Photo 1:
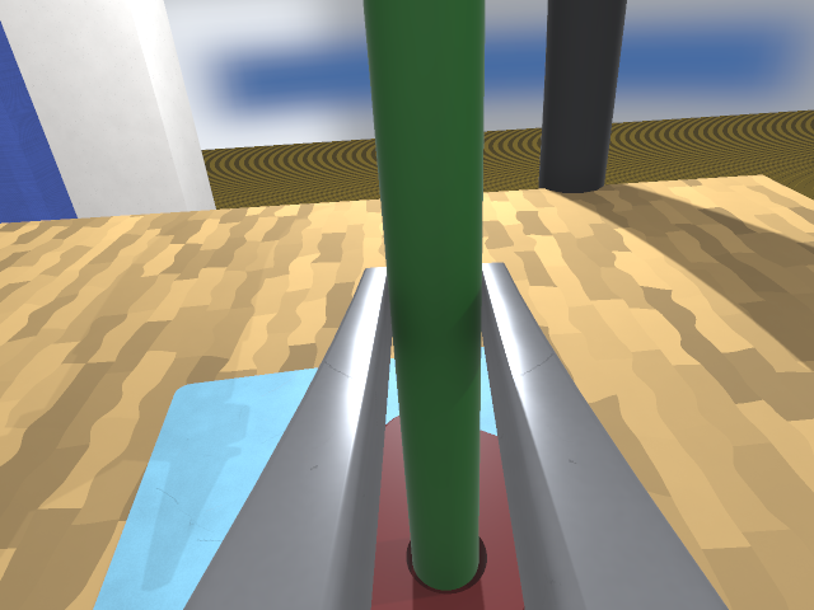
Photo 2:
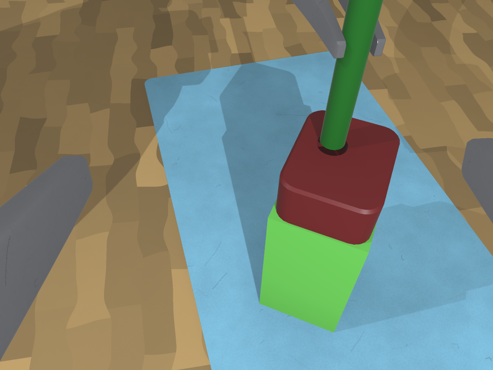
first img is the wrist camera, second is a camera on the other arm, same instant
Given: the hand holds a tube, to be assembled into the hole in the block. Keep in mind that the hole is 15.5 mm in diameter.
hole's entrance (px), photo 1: (446, 554)
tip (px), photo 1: (445, 558)
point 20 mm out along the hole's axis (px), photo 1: (443, 482)
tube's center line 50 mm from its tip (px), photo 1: (436, 339)
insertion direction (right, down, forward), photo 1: [0.06, 0.86, 0.50]
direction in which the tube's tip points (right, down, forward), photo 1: [0.06, 0.86, 0.50]
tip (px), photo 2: (332, 141)
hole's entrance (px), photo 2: (332, 144)
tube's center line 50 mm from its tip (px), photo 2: (353, 53)
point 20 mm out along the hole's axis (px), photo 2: (339, 113)
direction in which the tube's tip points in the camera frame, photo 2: [-0.03, 0.65, 0.76]
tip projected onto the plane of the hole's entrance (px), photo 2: (332, 142)
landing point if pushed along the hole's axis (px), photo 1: (445, 561)

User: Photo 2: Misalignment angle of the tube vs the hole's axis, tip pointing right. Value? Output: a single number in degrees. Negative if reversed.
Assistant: 0

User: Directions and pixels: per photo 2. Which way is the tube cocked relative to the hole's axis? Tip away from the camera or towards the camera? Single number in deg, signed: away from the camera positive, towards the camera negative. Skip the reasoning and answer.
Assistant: 0

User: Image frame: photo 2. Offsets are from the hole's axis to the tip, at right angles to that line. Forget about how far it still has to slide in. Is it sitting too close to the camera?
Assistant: No

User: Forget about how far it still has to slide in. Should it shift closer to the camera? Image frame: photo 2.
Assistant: Yes

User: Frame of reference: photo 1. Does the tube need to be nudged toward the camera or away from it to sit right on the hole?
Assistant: Away from it
